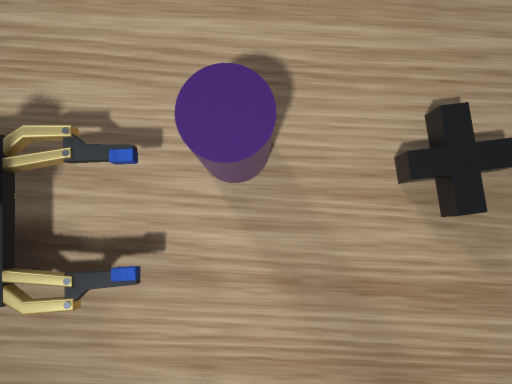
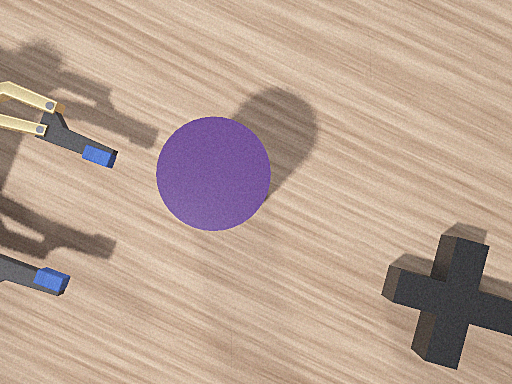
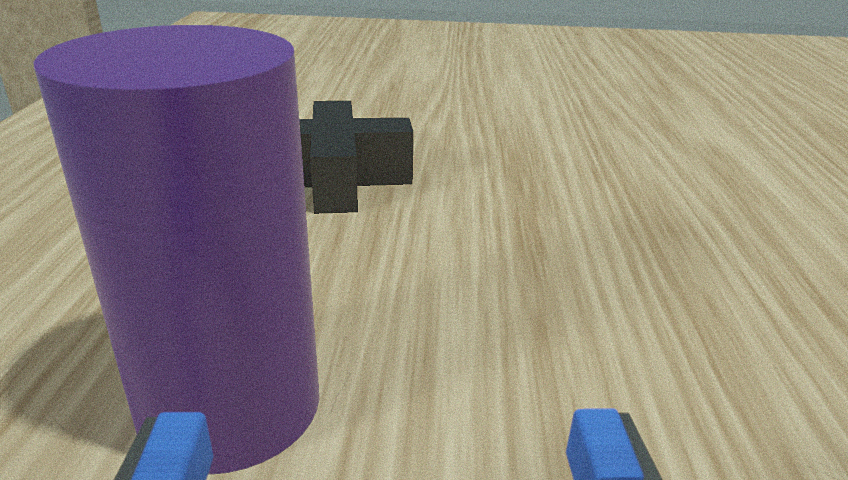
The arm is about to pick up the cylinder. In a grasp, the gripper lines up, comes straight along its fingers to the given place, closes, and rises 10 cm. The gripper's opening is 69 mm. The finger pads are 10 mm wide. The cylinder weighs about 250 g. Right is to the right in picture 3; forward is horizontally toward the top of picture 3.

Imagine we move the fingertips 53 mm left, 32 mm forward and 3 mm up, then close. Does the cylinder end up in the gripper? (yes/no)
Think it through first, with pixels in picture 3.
Open fingertips: (17, 311) and (320, 311)
Their height above the table: 59 mm
Way in: clear.
Between the pads: nothing. They close 2 mm short of it.
Answer: no

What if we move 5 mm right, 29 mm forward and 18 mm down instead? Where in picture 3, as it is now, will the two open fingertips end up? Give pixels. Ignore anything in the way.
(276, 396) and (556, 394)

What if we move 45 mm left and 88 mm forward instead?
(144, 210) and (370, 212)

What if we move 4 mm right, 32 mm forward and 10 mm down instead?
(272, 362) and (556, 360)

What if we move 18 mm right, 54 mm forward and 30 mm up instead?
(334, 171) and (618, 174)

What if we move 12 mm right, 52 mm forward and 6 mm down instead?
(313, 301) and (571, 301)

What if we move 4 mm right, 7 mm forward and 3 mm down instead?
(241, 420) and (578, 416)

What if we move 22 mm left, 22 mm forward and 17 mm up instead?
(121, 291) and (456, 291)

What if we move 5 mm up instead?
(206, 415) and (572, 411)
